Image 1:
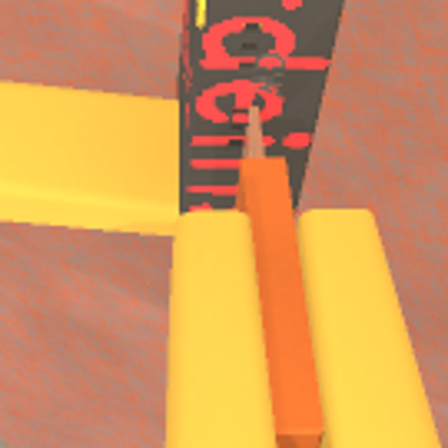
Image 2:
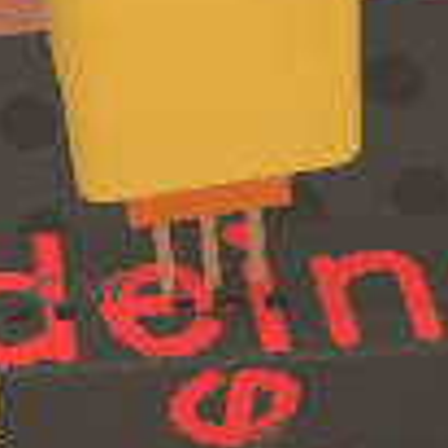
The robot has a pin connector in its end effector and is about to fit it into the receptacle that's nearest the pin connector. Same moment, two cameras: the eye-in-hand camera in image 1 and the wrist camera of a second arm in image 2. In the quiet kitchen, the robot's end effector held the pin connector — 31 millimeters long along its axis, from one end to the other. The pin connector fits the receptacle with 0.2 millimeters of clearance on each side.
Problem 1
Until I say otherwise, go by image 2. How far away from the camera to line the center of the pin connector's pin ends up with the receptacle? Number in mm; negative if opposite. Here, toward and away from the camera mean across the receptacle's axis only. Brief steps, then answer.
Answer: Image 2: tip at x=212, y=283, receptacle at x=229, y=302
Image 1: tip at x=250, y=128, receptacle at x=238, y=128
Let g be the gap along the axis, d the offset away from image 2's camera, and s the offset to the right in image 2
s ≈ -1.1 mm
In image 2 it looks 0.9 mm out along the axis: 0.7 g + 0.72 d = 0.9
In image 1 it looks 1.0 mm across the axis (right is positive): 0.93 d - 0.36 s = 1.0
Solving: g = 0.6 mm, d = 0.6 mm
Answer: -0.6

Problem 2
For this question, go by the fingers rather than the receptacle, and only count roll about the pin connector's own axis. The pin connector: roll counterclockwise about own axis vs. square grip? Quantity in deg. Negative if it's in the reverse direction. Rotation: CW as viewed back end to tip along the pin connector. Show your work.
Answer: Across its tip, its midline runs from x=161, y=291 to x=264, y=275
Square in the fingers, that would run from x=161, y=291 to x=264, y=275
So it's rolled about 0°
Answer: 0

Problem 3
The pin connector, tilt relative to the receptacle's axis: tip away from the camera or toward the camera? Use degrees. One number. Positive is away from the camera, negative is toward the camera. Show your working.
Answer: Tip at x=212, y=283
10 mm back along its center line: x=200, y=148
If it were straight, that would be at x=228, y=151
The difference has a component of 1.1 px away from the camera
At about 12.49 px/mm, that's 1.1 / 12.49 = 0.1 mm
Its back end leans asin(0.1 / 10) = 1° that way, so its tip points toward the camera
Answer: -1

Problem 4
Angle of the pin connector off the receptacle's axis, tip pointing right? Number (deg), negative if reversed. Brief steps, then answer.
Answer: Tip at x=212, y=283
10 mm back along its center line: x=200, y=148
If it were straight, that would be at x=228, y=151
The difference has a component of 28.0 px left
At about 19.04 px/mm, that's 28.0 / 19.04 = 1.5 mm
Its back end leans asin(1.5 / 10) = 9° that way, so its tip points right
Answer: 9

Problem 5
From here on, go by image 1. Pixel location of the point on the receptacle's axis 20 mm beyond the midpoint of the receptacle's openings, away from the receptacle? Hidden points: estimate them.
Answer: x=246, y=343

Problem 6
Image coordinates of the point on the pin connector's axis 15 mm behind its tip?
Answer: x=269, y=274

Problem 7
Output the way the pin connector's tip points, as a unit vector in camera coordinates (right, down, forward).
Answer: [0.00, -0.75, 0.67]

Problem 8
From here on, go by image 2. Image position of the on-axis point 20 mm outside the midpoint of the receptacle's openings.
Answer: x=265, y=20

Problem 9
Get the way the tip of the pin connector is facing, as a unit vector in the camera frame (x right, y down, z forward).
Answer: [0.19, 0.75, 0.63]

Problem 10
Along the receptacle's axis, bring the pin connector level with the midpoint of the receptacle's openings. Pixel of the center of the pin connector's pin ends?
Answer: x=211, y=291

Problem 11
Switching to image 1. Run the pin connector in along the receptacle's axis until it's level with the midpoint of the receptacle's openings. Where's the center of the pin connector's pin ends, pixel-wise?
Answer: x=250, y=123

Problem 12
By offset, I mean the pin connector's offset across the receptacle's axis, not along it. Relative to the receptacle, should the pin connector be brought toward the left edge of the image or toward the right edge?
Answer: It should be brought toward the left edge.

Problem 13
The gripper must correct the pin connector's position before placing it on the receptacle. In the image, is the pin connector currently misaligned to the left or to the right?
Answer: To the right
